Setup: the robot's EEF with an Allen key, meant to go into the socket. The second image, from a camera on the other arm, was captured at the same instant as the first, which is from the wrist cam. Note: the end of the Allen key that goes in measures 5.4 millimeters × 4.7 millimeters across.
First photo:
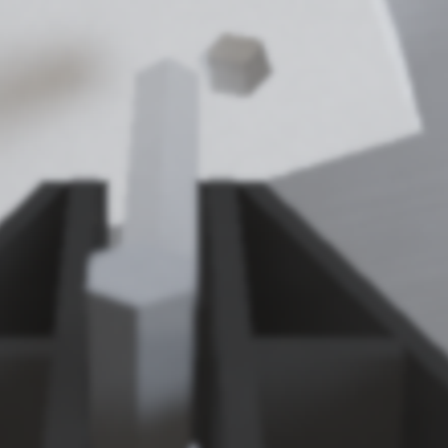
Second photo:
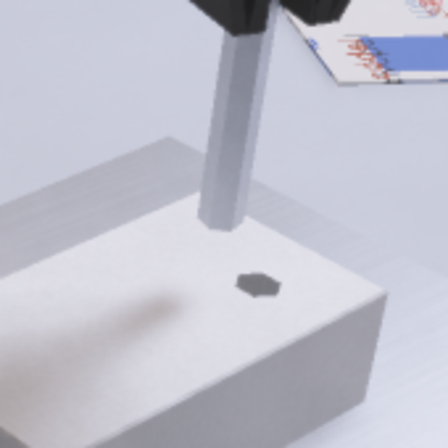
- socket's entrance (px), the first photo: (235,65)
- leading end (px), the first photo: (168,87)
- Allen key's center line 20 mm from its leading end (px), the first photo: (160,234)
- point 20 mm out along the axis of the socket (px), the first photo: (246,189)
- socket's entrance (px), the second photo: (258,284)
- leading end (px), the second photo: (219,221)
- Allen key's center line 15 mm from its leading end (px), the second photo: (236,111)
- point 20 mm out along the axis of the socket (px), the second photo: (283,138)
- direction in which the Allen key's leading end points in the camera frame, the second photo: [0.00, 0.82, 0.57]
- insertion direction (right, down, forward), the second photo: [-0.02, 0.85, 0.53]
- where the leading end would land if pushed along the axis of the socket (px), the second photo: (210,282)
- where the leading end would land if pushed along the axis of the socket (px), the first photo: (167,39)
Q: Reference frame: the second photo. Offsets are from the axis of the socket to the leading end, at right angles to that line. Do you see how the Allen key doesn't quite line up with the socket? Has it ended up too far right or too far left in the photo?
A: It's ended up too far left.
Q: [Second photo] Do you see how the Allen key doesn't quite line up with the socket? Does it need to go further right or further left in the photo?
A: It needs to go further right.
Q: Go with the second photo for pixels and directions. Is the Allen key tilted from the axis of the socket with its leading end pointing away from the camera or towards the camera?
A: away
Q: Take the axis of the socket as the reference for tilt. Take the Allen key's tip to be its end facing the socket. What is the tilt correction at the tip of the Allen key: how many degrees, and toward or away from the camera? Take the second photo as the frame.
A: 3.0° toward the camera
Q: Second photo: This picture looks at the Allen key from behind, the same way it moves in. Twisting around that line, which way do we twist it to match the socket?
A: Counterclockwise.
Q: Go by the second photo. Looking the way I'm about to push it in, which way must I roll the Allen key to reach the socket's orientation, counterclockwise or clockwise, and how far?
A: Counterclockwise, 19.1°.
